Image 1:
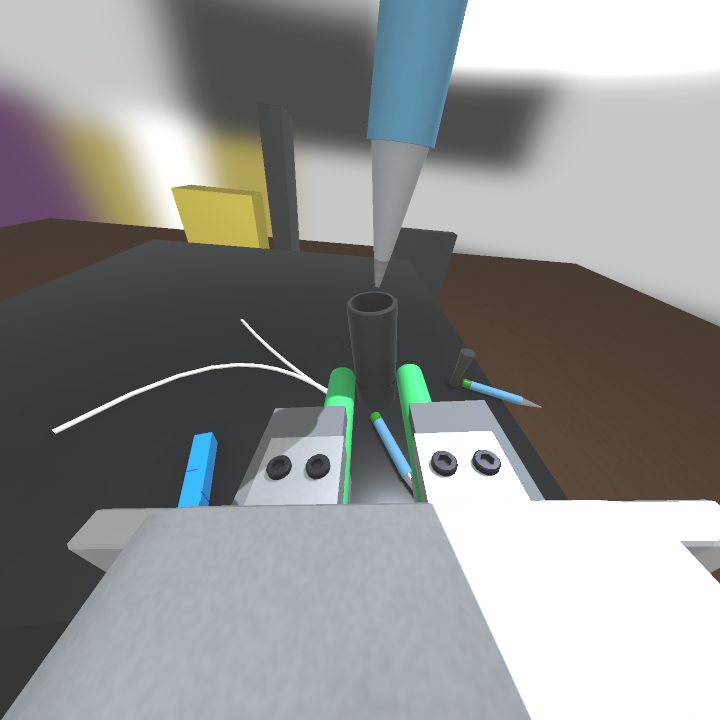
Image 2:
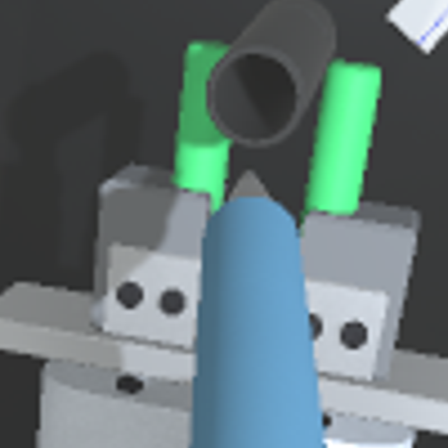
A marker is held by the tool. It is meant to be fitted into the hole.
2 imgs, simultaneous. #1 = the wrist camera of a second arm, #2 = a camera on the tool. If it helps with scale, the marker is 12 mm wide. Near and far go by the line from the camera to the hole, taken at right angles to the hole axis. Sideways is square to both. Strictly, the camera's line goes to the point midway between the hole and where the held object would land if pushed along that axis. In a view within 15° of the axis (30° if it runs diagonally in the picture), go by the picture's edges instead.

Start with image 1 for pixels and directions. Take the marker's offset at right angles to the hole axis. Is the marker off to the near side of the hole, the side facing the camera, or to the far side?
near
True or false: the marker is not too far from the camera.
True
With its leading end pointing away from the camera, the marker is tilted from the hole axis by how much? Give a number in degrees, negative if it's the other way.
-1
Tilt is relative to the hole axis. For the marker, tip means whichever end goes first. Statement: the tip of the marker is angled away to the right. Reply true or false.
false
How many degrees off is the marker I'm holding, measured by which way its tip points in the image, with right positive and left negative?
-11°
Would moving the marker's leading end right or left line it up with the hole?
Left
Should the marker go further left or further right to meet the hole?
left
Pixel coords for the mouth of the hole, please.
(371, 301)
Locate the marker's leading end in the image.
(377, 286)
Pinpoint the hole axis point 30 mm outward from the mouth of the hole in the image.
(365, 173)
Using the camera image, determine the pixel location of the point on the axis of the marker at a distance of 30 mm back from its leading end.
(405, 113)
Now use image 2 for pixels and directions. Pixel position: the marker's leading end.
(248, 173)
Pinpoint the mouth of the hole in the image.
(254, 97)
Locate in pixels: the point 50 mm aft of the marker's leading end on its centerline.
(253, 329)
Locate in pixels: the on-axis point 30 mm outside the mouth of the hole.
(213, 160)
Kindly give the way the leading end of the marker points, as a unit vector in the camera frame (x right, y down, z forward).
[0.04, -0.54, 0.84]
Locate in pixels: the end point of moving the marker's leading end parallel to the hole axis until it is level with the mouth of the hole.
(257, 156)
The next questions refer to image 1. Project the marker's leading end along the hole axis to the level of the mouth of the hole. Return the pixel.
(378, 315)
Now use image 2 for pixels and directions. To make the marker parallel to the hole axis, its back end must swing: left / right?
Left
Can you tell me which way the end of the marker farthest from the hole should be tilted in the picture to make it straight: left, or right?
Left
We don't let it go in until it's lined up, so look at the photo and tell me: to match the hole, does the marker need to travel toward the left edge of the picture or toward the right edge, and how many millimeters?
Toward the left edge, 4.9 mm
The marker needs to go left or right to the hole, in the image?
Left
